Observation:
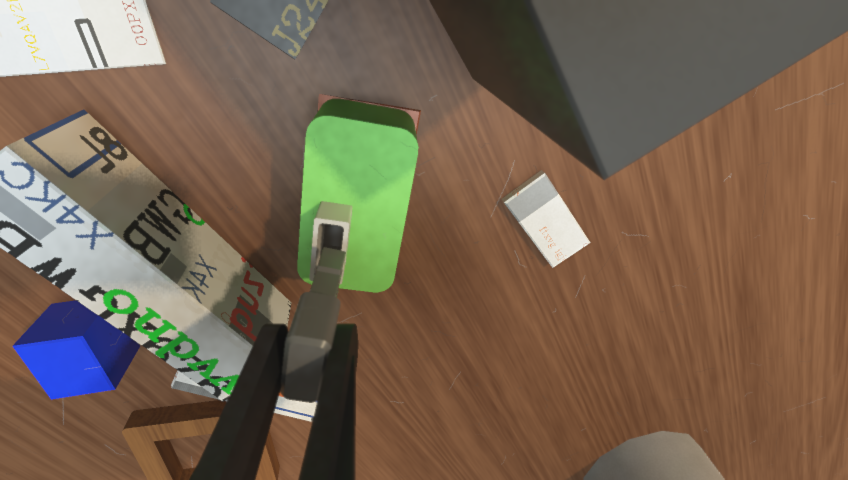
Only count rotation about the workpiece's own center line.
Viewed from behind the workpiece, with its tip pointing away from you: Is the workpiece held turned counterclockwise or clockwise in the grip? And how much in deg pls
clockwise, 14.4 deg
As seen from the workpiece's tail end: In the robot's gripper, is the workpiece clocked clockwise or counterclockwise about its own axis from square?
clockwise
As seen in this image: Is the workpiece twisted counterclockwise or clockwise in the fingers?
clockwise
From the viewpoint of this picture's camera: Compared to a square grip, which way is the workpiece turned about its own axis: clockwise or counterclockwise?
clockwise
